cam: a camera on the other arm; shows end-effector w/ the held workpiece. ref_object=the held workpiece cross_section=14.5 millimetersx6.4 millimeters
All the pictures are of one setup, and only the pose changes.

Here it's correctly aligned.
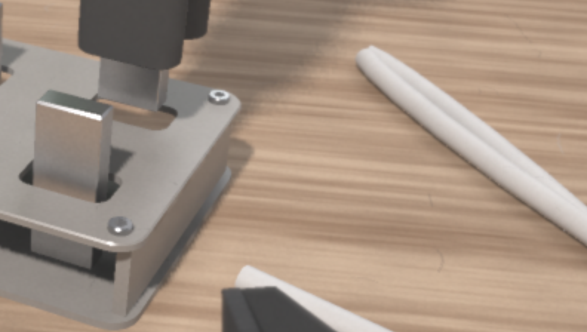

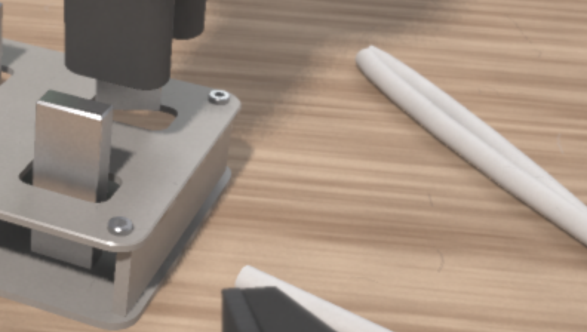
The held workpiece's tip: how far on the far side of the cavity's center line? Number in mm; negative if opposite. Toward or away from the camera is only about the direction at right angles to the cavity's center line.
-2
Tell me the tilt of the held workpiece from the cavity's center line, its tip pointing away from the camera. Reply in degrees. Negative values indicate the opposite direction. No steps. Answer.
+7
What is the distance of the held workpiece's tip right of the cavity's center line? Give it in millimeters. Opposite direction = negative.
-1

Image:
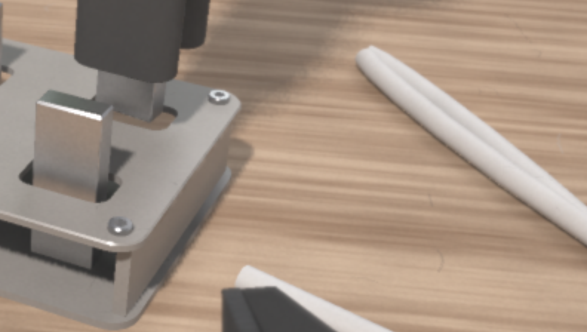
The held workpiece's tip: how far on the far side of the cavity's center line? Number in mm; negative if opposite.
0
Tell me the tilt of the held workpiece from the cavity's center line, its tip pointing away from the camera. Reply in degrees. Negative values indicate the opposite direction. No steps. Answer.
+1
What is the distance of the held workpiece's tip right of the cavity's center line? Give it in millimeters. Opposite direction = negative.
0

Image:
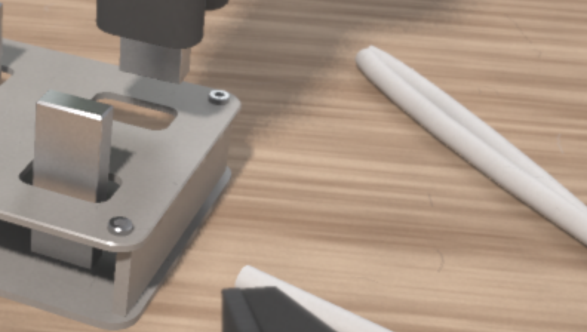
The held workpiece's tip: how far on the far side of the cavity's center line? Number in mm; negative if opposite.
-1
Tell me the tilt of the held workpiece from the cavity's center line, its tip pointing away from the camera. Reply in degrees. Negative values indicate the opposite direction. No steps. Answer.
+6
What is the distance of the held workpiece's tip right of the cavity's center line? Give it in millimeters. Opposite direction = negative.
+4

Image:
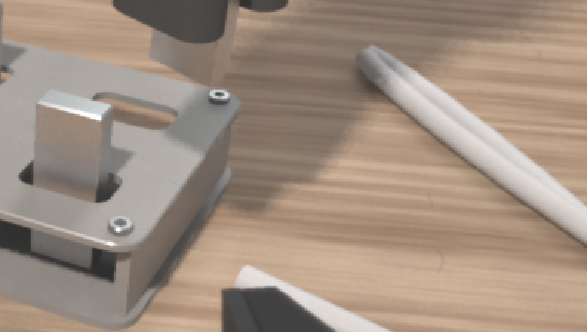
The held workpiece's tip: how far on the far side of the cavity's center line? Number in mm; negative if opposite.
-31
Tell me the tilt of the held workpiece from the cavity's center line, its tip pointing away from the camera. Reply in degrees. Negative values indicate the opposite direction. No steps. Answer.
+10
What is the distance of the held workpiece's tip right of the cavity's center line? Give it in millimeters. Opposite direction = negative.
+11

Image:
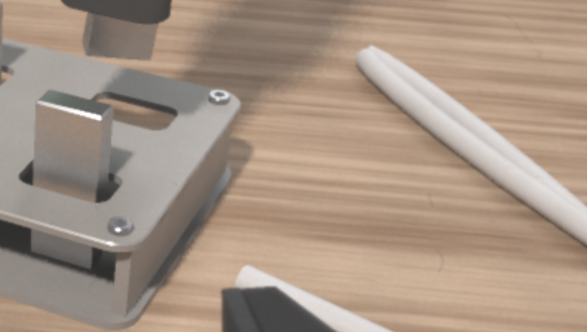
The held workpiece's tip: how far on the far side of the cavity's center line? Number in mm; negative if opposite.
-5
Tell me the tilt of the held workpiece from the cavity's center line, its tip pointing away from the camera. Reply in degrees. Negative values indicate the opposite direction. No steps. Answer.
+2
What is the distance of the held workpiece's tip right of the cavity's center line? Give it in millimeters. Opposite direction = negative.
-4

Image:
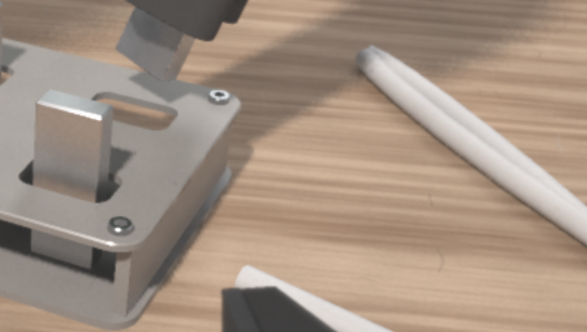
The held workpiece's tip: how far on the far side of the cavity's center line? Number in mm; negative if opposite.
+6
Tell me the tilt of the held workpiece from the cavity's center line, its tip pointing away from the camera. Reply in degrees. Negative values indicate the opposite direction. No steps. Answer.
-6
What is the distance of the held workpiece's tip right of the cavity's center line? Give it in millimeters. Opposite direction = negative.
+2

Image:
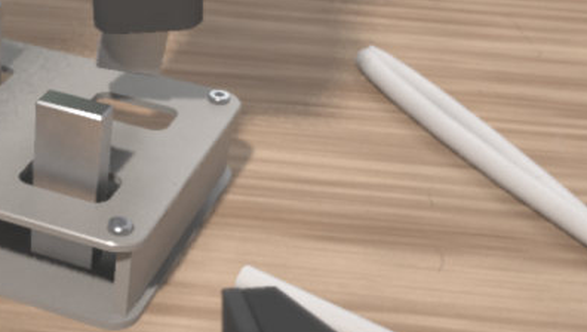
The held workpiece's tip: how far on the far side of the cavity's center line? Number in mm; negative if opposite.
+2
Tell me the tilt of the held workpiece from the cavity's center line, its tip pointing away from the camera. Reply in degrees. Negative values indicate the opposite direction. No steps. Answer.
-5
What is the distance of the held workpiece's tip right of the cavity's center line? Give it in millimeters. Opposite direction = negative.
-2
